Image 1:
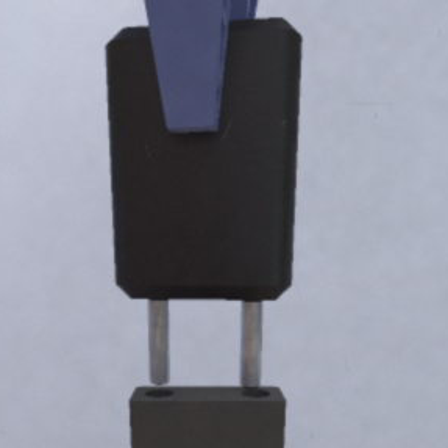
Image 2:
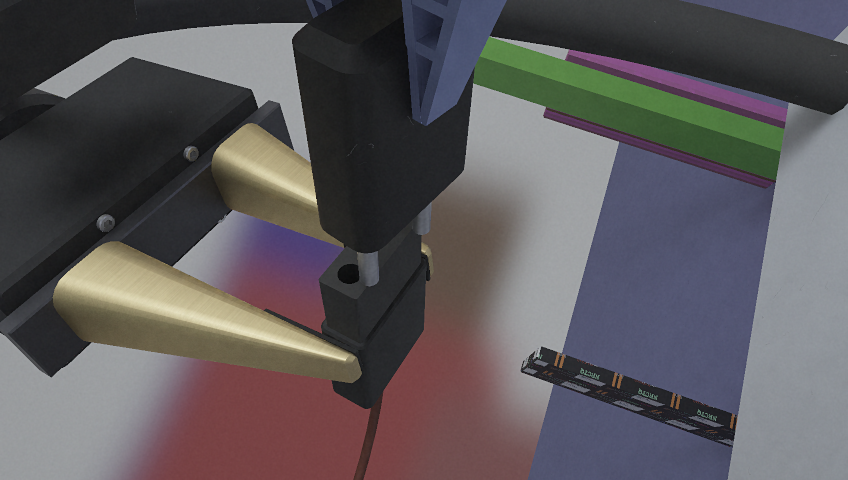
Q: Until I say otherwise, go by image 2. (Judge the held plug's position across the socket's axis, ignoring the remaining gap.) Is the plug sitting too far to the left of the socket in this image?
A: No
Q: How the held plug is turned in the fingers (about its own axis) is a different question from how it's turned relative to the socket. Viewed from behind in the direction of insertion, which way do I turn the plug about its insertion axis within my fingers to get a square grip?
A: Clockwise
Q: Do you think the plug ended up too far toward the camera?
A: Yes
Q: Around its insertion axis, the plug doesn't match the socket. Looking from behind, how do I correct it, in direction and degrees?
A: Counter-clockwise by 7.7°
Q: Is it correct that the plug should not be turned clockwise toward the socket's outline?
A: Yes
